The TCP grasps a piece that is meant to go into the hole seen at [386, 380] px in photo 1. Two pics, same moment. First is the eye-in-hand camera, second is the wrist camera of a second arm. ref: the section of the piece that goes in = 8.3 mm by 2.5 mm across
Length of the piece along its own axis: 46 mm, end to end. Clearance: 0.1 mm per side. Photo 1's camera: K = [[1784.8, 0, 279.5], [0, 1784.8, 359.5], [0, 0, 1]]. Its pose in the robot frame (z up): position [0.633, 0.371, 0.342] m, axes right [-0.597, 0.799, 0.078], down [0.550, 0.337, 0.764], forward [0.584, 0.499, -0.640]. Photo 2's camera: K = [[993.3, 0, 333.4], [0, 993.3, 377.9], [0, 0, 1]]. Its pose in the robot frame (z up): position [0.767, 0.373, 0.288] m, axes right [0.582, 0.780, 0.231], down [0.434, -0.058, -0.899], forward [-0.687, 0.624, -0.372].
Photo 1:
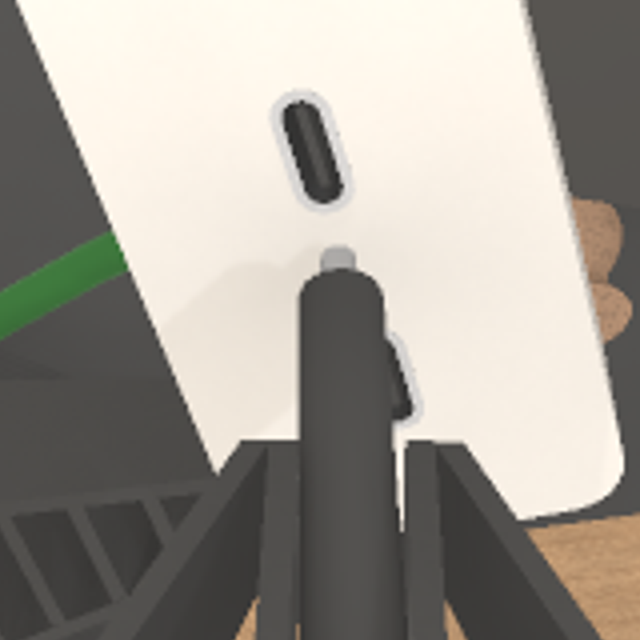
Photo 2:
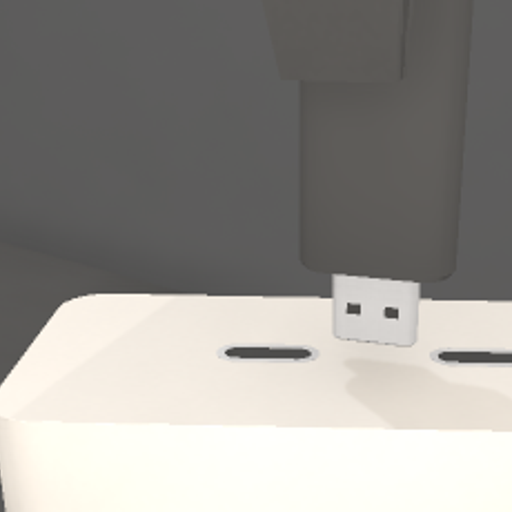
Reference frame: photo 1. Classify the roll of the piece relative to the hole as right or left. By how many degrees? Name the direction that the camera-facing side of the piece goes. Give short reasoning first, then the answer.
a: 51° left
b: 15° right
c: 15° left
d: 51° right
Across its leading end, its midline runs from (320, 291) to (355, 290)
Matched to the hole, that would run from (321, 295) to (355, 287)
So it's rolled about 15° right
Answer: b
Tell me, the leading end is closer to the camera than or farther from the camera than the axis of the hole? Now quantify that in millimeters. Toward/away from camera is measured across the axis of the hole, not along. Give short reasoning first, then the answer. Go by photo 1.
Photo 1: leading end at (338, 291), hole at (386, 380)
Photo 2: leading end at (374, 339), hole at (481, 357)
Let g be the gap along the axis, d the offset away from photo 1's camera, and s the offset to the right in photo 1
s ≈ -3.5 mm
In photo 1 it looks -6.4 mm out along the axis: 0.64 g + 0.77 d + 0.02 s = -6.4
In photo 2 it looks 0.9 mm out along the axis: 0.92 g - 0.04 d + 0.4 s = 0.9
Solving: g = 2.1 mm, d = -9.9 mm
Answer: Closer, 9.9 mm
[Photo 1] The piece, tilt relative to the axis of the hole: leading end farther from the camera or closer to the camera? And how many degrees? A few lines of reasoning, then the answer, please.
If it were straight, the piece would be seen about 37° from end-on
It's seen about 36° from end-on
Its rear end leans 37 - 36 = 1° closer to the camera, so its leading end points farther from the camera
Answer: Farther, 1°
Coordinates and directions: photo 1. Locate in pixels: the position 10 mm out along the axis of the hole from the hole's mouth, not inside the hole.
(389, 469)
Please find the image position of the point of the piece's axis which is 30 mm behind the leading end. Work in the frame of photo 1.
(349, 595)
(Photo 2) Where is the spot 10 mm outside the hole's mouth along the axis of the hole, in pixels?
(489, 259)
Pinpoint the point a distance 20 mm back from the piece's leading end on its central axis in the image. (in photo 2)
(381, 127)
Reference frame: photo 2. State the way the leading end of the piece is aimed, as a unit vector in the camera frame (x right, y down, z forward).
[-0.01, 0.92, 0.40]
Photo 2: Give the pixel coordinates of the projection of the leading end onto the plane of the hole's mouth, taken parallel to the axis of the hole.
(373, 359)
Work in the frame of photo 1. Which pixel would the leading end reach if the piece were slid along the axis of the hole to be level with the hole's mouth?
(338, 273)
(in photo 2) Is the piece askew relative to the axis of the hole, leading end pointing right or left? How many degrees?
0°
